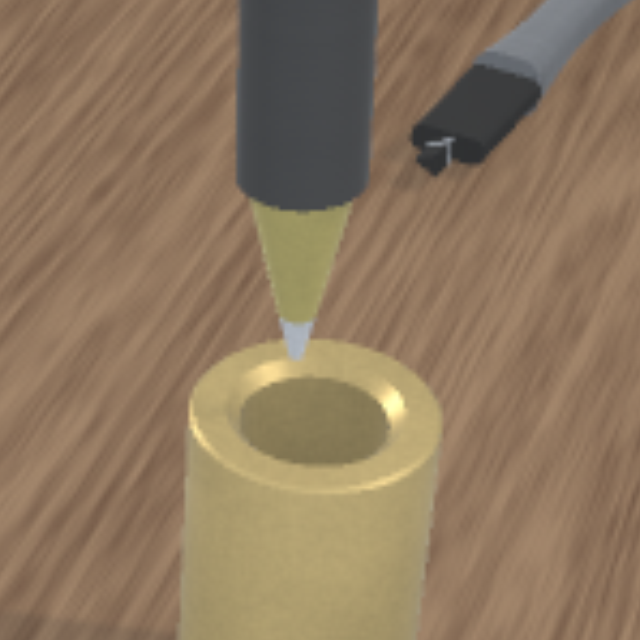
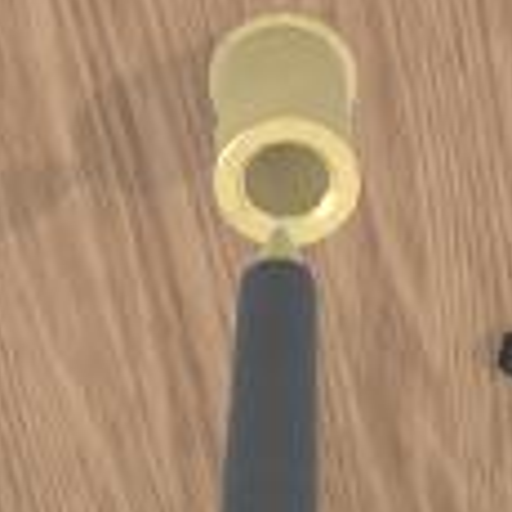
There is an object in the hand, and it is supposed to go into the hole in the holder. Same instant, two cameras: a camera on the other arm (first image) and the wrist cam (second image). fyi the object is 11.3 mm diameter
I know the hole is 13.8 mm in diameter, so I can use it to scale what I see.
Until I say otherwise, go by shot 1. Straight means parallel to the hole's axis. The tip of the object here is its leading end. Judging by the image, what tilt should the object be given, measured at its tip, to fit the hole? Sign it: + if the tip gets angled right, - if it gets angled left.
-2°
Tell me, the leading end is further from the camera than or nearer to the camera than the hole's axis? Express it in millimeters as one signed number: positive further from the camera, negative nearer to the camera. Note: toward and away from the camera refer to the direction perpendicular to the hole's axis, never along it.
-2
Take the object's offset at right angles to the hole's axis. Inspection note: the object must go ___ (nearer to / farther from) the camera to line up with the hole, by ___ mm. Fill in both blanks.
Farther from, 2 mm
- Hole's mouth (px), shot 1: x=315, y=410
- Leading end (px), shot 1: x=296, y=356
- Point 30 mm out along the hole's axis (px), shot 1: x=338, y=128
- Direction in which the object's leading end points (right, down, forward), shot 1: [0.05, 0.79, 0.61]
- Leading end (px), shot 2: x=280, y=221
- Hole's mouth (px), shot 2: x=287, y=185
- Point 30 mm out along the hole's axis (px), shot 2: x=291, y=294
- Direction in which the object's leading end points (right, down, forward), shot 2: [0.04, -0.44, 0.90]
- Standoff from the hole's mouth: 7 mm
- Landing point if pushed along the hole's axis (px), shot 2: x=279, y=198
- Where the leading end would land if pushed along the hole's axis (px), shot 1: x=291, y=418
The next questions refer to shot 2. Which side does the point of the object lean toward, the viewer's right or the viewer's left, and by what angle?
The viewer's right, 2°
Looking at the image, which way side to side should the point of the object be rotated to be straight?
Left
